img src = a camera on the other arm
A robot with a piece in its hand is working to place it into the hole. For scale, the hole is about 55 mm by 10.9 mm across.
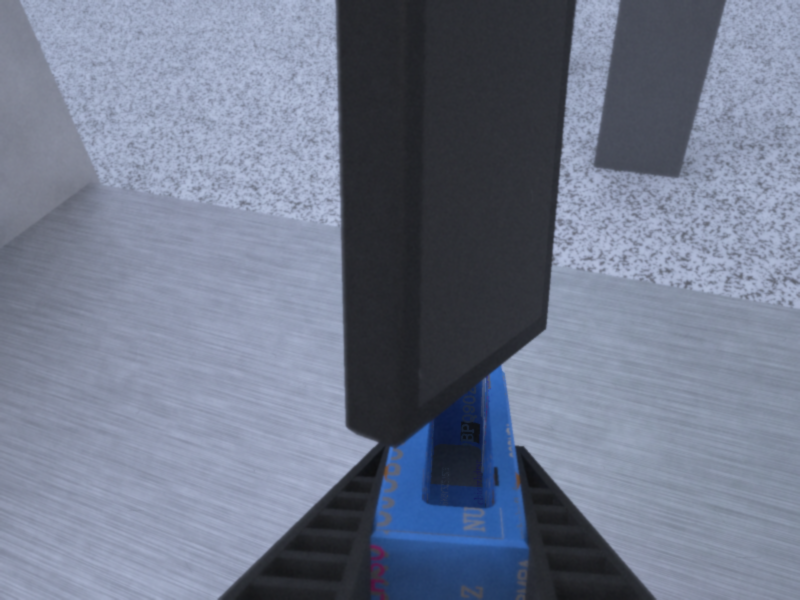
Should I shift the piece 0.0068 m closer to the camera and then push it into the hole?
No. That move goes the wrong way. Twist the piece 28° counterclockwise, as seen from its back end. Shift the piece 0.0068 m farther from the camera. Then guide it straight in.
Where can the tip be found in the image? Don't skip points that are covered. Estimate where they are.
[463, 375]
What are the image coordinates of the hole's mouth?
[459, 414]
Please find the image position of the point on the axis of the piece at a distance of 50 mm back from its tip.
[476, 55]
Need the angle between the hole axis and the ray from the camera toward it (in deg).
62°
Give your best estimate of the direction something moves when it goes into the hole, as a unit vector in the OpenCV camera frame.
[-0.01, 0.95, 0.32]
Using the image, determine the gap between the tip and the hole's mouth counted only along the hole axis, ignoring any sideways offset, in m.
0.0109 m
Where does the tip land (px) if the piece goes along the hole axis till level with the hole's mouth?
[460, 433]
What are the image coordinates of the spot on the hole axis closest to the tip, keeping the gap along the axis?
[462, 359]
